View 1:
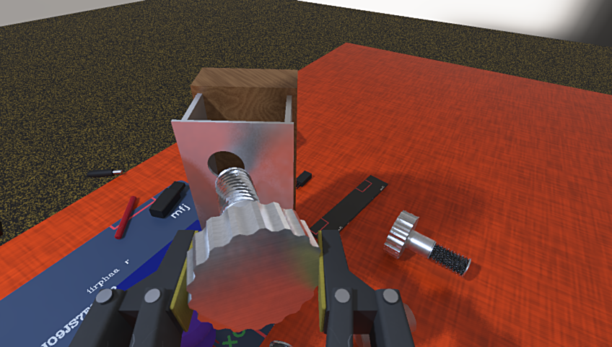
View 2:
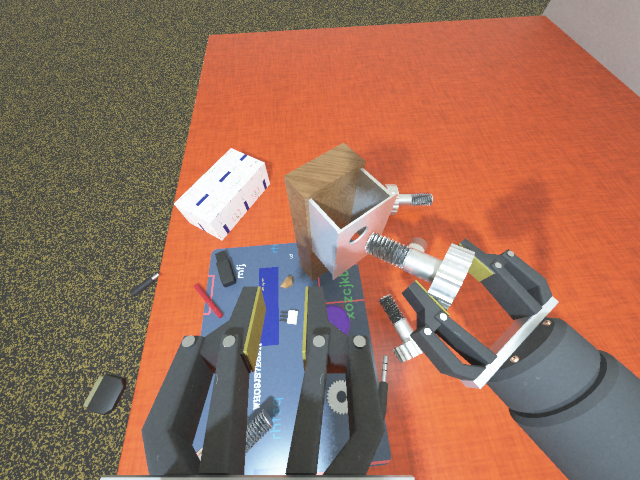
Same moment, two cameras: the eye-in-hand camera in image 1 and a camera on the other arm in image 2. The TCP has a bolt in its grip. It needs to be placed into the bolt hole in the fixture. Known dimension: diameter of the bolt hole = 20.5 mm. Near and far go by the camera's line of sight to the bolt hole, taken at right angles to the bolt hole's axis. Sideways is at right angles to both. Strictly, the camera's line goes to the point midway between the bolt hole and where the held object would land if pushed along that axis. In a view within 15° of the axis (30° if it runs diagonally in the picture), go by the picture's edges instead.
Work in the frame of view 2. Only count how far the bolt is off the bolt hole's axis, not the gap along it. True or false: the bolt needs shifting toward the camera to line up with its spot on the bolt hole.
True

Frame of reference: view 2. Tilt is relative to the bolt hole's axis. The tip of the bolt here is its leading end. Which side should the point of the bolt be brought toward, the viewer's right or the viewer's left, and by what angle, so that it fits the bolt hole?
The viewer's right, 21°

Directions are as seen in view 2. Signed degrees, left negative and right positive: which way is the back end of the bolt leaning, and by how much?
+21°

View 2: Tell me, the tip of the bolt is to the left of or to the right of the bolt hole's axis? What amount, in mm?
right, 2.9 mm

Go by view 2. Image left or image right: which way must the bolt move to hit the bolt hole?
Image left

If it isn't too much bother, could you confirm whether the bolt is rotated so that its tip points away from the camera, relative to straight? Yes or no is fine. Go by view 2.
Yes

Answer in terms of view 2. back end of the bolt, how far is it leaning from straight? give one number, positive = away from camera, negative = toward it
-2°
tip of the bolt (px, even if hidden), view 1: (233, 182)
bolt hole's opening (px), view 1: (226, 166)
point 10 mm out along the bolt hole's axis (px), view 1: (222, 177)
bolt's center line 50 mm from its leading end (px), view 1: (249, 241)
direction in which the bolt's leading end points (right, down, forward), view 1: [-0.31, -0.46, 0.83]
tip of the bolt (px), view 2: (369, 242)
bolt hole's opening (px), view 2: (358, 235)
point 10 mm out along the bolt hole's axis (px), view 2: (366, 243)
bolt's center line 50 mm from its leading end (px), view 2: (428, 268)
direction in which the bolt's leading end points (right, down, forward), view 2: [-0.81, -0.39, 0.43]
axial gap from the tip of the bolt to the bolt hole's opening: 9.4 mm
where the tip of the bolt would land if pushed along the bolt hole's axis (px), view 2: (362, 234)
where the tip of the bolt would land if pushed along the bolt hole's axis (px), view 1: (236, 171)

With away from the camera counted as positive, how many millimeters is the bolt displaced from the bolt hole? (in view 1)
2.2 mm

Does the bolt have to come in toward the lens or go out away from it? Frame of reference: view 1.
in

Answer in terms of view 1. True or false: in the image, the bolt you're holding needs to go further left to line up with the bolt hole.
True
